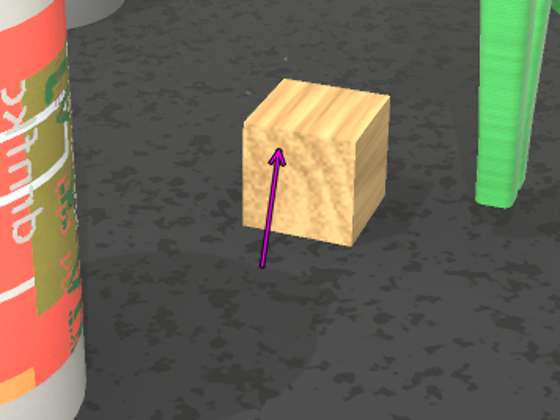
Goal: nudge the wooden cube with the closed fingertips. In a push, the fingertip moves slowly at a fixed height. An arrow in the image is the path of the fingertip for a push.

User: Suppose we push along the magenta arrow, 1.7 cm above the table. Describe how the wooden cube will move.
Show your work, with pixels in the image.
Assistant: The push goes from (262, 266) to (278, 151).
In the image, it goes mostly up.
The center of mass is at (316, 160). Projected to the push's height, it's at (317, 149).
The push's line passes left of the center of mass.
Pushing up, left of the center of mass, turns it clockwise.
Answer: It slides, and turns clockwise by about 30° (seen from above).
